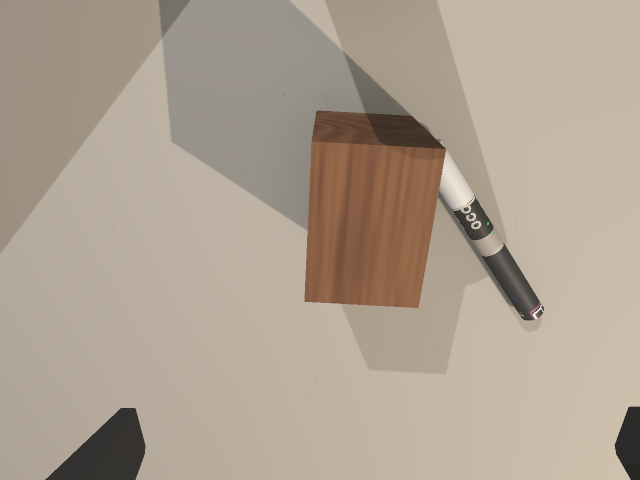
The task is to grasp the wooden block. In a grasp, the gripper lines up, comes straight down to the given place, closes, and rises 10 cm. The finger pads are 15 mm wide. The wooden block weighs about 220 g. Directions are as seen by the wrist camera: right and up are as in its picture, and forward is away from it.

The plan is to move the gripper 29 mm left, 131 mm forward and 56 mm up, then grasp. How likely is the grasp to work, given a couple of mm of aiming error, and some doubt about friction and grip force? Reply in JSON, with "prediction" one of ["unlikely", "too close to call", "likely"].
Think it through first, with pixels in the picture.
Open fingertips: (186, 215) and (393, 212)
Their height above the table: 49 mm
Way in: a finger hits the wooden block at (404, 227).
Answer: {"prediction": "unlikely"}
